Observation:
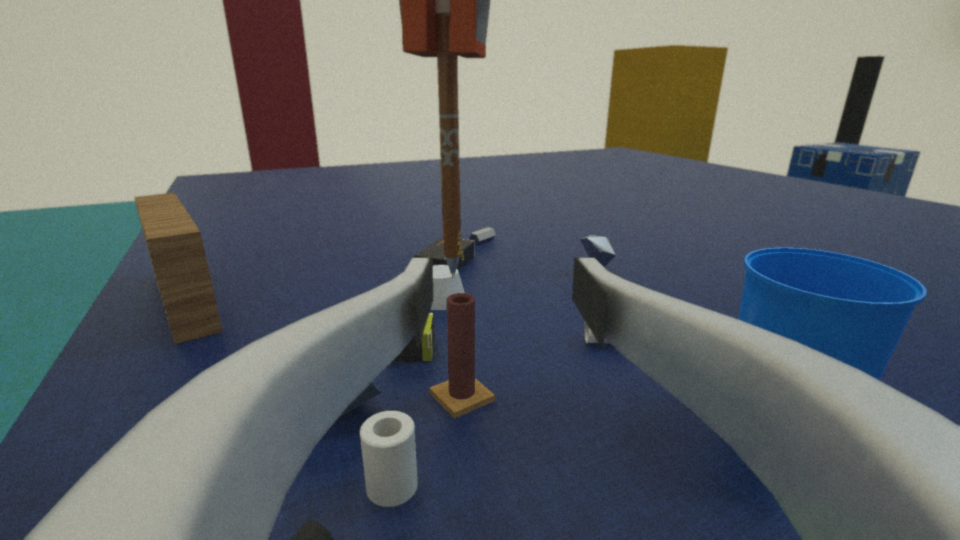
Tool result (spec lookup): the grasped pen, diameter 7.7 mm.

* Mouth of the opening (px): (460, 298)
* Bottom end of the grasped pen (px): (453, 278)
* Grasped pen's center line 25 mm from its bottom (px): (451, 224)
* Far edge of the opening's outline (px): (460, 294)
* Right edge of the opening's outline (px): (469, 298)
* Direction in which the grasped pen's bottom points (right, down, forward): [0.00, 0.92, 0.40]
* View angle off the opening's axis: 65°
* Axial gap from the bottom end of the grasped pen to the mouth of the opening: 9.7 mm
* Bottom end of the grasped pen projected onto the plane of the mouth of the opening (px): (453, 298)
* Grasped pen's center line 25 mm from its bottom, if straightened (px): (452, 223)
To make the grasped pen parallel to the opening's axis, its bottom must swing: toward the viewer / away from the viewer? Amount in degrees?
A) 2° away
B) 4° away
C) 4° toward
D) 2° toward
D
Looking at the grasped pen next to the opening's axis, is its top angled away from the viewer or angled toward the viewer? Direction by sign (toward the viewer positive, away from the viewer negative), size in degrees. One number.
2
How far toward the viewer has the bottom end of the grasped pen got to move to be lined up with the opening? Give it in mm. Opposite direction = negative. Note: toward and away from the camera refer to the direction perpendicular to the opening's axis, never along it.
0.5
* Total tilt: 2°
